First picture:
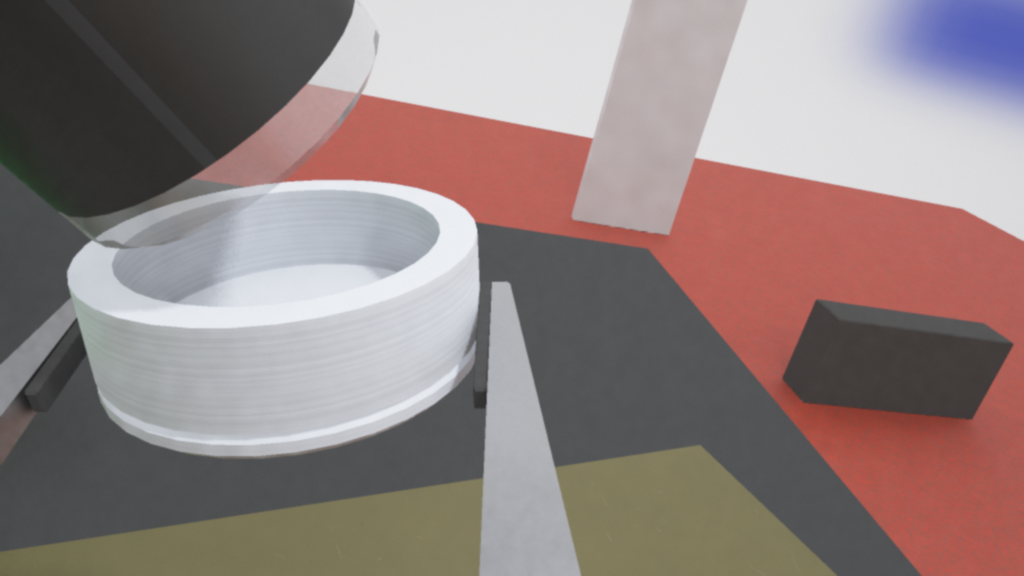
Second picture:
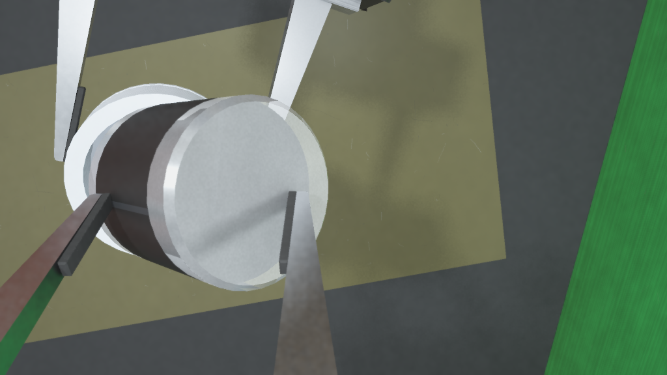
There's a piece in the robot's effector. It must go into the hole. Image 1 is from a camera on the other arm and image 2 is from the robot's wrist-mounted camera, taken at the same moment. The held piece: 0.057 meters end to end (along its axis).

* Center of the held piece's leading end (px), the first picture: (235, 124)
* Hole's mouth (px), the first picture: (283, 238)
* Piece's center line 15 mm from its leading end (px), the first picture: (169, 47)
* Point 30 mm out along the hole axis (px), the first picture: (257, 68)
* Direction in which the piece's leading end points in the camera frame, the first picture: [0.42, 0.61, 0.67]
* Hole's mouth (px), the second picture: (159, 180)
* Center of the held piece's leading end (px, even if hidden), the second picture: (167, 182)
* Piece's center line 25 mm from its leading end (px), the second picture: (202, 186)
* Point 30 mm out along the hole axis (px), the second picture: (155, 209)
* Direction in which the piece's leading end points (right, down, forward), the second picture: [-0.69, -0.06, 0.72]
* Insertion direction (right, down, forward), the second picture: [-0.25, -0.36, 0.90]
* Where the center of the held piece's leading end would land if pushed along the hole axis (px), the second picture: (169, 162)
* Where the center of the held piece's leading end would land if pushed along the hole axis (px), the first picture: (257, 255)

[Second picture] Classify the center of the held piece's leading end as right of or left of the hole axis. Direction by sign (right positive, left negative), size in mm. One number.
3

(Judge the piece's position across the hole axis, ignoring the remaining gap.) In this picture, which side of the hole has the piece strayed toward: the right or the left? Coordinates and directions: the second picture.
It has strayed toward the right.

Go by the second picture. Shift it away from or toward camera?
Away

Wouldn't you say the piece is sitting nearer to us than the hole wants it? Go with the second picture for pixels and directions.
Yes

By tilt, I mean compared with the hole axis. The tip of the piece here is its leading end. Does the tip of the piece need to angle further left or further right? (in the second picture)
Further right

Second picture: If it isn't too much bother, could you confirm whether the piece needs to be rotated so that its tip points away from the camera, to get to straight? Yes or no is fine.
No
